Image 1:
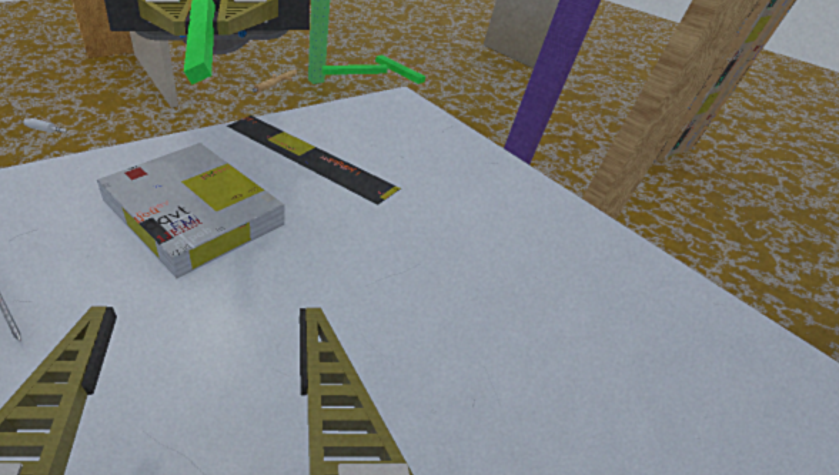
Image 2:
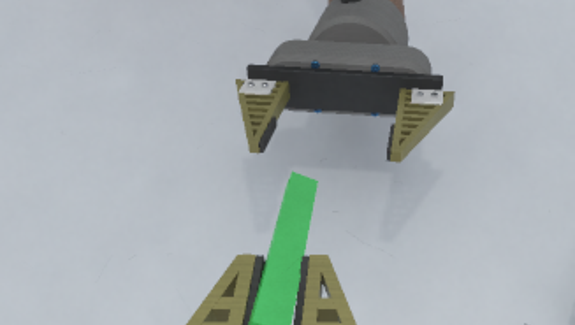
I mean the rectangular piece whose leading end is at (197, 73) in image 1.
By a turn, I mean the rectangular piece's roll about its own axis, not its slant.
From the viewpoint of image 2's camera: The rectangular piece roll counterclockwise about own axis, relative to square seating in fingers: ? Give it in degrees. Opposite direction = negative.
-23

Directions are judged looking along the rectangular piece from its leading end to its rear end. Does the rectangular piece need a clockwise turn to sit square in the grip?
Yes
